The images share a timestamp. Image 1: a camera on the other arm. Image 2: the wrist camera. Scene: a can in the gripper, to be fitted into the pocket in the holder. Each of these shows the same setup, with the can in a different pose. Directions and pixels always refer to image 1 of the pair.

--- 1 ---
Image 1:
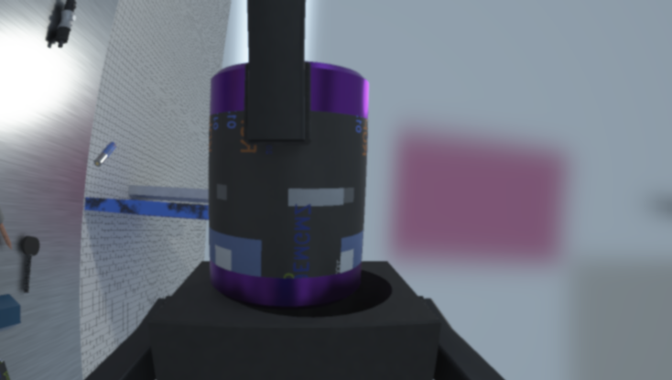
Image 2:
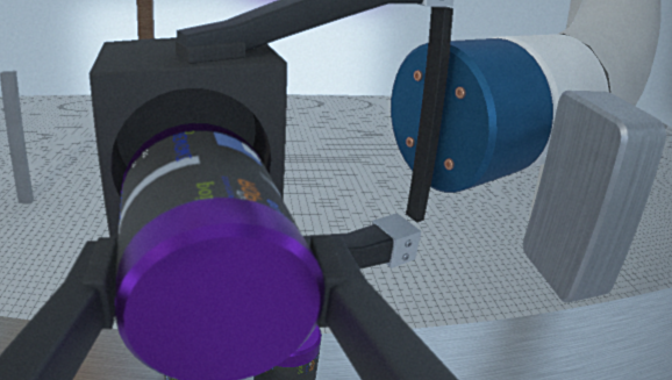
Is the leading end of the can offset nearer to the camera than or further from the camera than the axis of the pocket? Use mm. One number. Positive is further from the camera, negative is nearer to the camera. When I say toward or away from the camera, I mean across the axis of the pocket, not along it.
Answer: -0.5
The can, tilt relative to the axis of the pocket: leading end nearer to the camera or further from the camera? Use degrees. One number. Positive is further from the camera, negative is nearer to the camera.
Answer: 1
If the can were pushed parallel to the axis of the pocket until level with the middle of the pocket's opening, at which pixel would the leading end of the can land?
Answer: [285, 285]

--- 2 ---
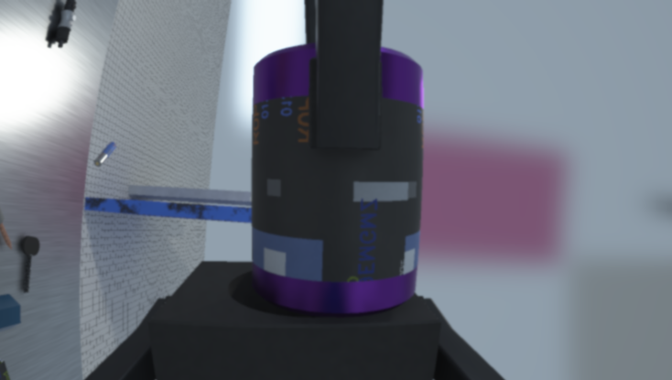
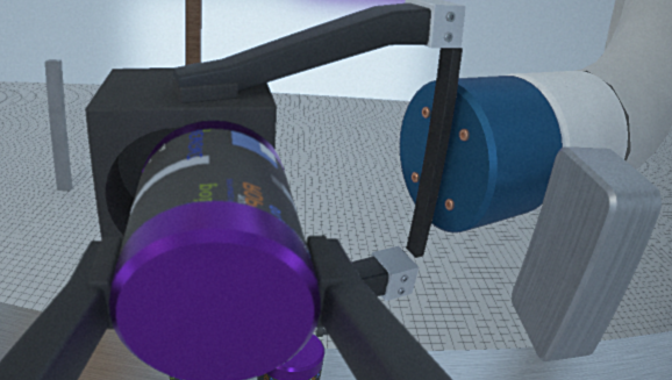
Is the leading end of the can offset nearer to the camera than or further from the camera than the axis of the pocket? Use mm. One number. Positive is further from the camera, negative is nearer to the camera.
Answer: -10.6
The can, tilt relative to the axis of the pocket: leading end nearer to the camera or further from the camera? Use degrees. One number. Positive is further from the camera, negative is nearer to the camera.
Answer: 0
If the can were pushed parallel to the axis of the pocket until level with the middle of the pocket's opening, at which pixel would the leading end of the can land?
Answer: [333, 296]

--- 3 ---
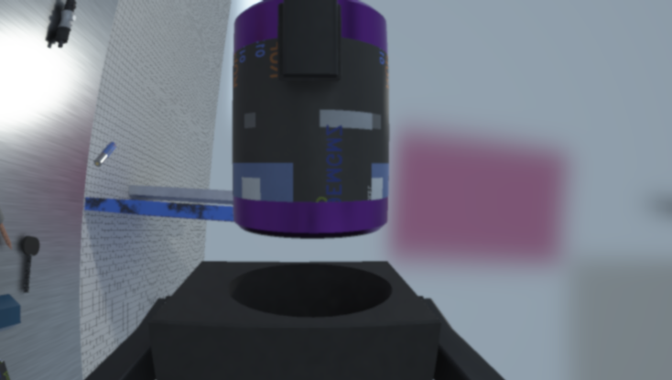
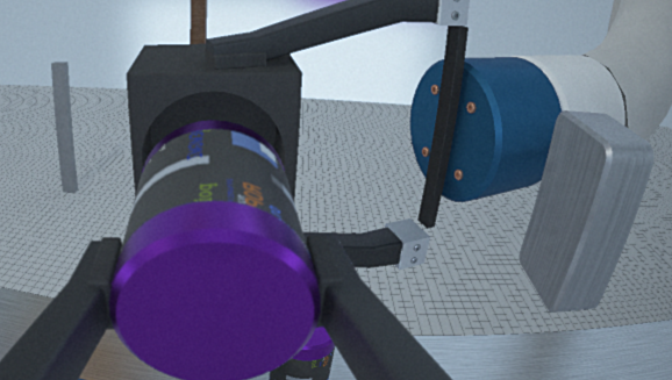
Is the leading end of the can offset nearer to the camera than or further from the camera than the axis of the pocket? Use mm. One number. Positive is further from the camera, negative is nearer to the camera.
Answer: 0.0
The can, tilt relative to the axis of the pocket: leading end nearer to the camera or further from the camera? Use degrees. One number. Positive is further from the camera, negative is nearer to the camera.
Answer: 0
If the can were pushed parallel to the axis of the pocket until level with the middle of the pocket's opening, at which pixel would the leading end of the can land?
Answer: [310, 285]
